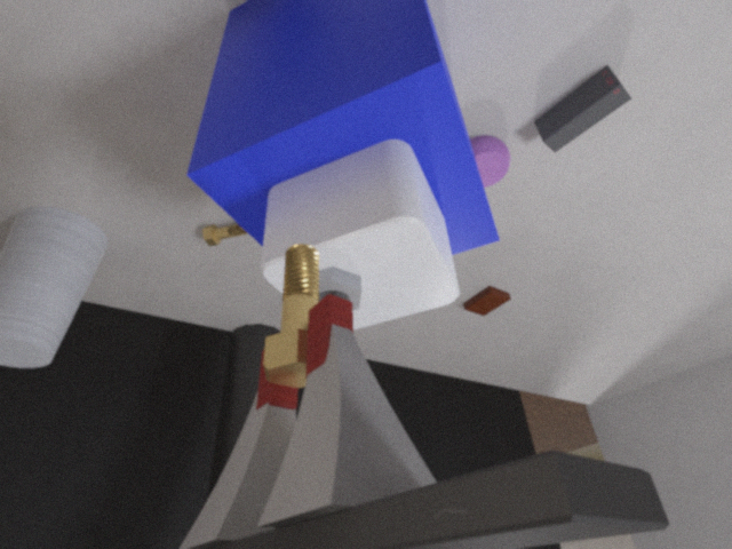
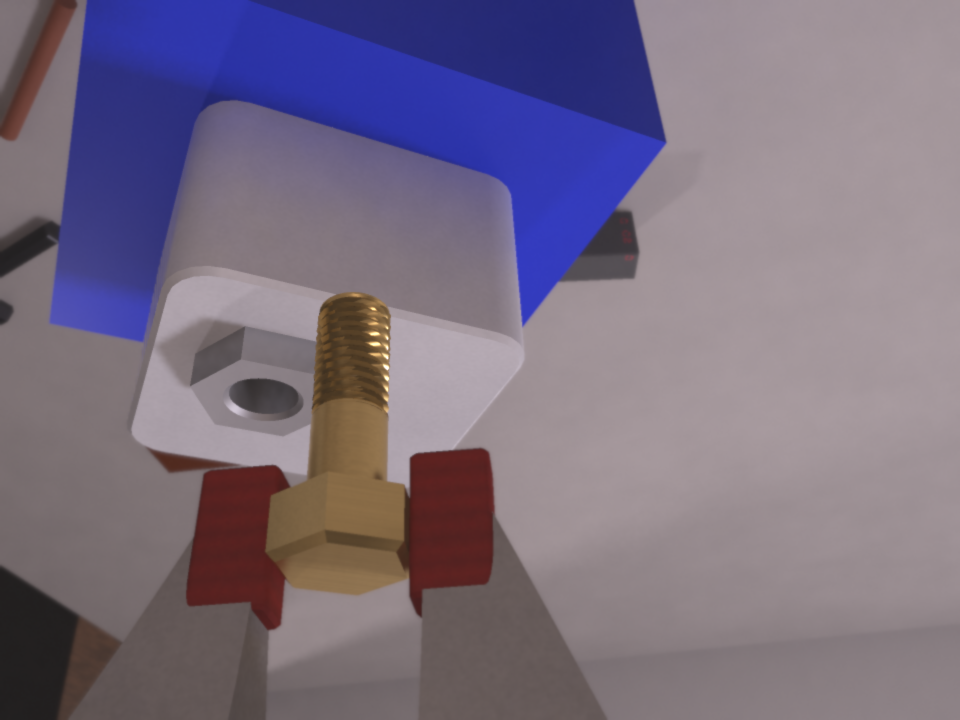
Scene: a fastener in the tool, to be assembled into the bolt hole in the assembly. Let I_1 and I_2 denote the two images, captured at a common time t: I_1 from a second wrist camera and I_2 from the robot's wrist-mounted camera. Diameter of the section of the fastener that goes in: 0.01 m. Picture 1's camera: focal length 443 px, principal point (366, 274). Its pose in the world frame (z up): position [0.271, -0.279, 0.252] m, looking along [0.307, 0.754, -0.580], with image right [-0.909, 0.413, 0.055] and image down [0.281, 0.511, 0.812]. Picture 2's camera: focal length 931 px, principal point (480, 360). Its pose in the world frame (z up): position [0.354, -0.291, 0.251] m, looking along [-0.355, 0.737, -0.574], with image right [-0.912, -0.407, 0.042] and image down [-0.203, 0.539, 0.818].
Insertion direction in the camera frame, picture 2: [-0.04, -0.82, 0.57]
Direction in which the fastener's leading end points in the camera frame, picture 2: [-0.04, -0.82, 0.57]
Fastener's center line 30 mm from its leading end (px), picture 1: (298, 348)
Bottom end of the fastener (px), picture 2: (354, 312)
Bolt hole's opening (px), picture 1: (331, 300)
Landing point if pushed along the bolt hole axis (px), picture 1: (302, 248)
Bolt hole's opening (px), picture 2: (263, 400)
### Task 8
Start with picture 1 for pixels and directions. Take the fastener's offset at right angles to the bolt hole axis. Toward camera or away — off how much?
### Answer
28.2 mm toward the camera.
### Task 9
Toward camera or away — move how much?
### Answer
28.2 mm away from the camera.
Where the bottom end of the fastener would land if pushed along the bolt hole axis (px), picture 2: (355, 301)
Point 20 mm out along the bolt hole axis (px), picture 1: (332, 353)
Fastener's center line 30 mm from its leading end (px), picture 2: (345, 512)
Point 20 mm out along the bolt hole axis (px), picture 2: (251, 515)
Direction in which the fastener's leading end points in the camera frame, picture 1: [-0.06, -0.81, 0.58]
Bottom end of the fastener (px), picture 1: (302, 253)
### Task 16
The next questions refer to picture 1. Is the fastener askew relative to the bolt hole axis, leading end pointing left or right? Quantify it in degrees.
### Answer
0 degrees
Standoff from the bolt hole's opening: 2.0 mm
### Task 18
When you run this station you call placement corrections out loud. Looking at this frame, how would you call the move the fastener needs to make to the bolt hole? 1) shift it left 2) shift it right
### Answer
2
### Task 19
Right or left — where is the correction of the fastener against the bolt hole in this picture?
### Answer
Right
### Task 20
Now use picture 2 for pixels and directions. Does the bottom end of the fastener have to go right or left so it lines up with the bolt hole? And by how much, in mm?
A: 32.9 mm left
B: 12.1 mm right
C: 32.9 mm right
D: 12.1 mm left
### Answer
D
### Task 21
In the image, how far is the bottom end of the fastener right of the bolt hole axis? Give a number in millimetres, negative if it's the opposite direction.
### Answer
12.1
